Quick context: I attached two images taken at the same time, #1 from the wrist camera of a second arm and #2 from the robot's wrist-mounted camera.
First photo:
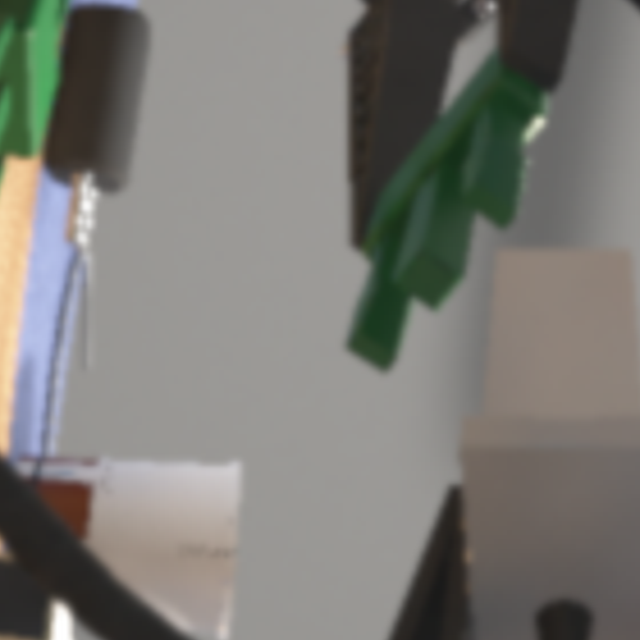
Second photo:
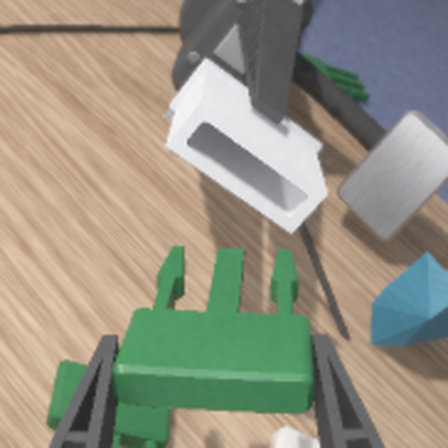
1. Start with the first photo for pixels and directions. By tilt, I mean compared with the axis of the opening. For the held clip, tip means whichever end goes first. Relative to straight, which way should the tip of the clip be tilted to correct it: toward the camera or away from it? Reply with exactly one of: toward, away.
away
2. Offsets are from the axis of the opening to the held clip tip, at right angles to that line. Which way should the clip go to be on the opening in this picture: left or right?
right
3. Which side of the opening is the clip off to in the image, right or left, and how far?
Left, 17.3 mm
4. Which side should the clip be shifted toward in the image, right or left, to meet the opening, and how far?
Right, 17.3 mm
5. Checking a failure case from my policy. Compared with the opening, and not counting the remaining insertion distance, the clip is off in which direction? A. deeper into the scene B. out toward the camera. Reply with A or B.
B
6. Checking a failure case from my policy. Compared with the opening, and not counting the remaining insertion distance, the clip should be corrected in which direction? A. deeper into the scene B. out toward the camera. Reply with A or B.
A
